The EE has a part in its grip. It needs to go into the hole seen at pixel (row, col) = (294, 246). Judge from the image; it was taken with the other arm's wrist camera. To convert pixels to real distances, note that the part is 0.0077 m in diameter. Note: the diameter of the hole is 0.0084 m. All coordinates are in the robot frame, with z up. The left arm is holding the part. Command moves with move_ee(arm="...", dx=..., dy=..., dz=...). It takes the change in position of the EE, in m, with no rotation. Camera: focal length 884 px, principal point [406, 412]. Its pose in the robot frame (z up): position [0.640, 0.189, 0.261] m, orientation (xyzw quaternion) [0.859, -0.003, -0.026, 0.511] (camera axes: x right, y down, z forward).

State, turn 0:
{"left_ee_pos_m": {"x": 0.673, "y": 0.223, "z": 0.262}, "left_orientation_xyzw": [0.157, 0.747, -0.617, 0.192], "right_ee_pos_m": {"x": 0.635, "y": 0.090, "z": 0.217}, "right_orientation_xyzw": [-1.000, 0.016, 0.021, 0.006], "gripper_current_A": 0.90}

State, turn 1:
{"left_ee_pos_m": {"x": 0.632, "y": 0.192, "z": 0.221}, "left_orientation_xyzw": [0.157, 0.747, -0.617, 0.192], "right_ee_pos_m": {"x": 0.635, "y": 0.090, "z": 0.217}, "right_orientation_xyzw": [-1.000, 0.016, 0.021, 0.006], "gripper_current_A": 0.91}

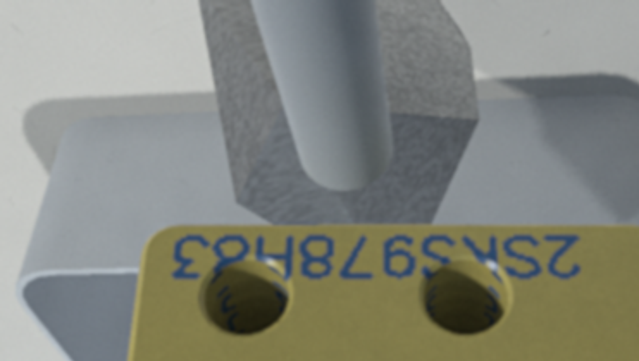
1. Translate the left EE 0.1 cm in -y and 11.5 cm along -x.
move_ee(arm="left", dx=-0.115, dy=-0.001, dz=0.000)
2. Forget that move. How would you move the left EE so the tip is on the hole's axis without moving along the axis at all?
move_ee(arm="left", dx=-0.011, dy=0.000, dz=0.005)
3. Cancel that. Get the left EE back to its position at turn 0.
move_ee(arm="left", dx=0.041, dy=0.031, dz=0.041)
